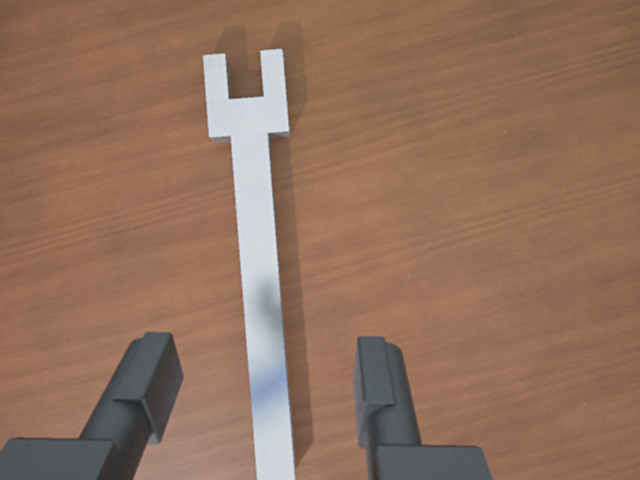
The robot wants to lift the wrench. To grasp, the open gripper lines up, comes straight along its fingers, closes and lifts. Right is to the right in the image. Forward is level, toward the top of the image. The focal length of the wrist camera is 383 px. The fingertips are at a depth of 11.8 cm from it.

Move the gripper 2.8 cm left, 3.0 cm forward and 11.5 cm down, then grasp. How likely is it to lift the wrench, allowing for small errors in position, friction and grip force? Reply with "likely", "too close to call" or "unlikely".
unlikely

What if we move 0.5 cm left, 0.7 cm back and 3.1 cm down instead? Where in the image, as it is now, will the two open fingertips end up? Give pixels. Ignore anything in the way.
[195, 351] and [335, 354]

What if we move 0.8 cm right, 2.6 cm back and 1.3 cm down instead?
[214, 421] and [374, 424]

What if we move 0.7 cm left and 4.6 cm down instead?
[202, 325] and [328, 328]

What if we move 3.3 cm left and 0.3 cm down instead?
[75, 353] and [247, 356]

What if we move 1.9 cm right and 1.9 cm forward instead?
[241, 294] and [415, 297]

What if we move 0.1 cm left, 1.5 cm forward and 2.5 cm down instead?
[201, 296] and [346, 299]

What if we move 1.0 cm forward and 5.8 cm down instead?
[225, 298] and [342, 300]

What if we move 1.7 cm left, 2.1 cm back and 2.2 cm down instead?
[153, 397] and [301, 400]
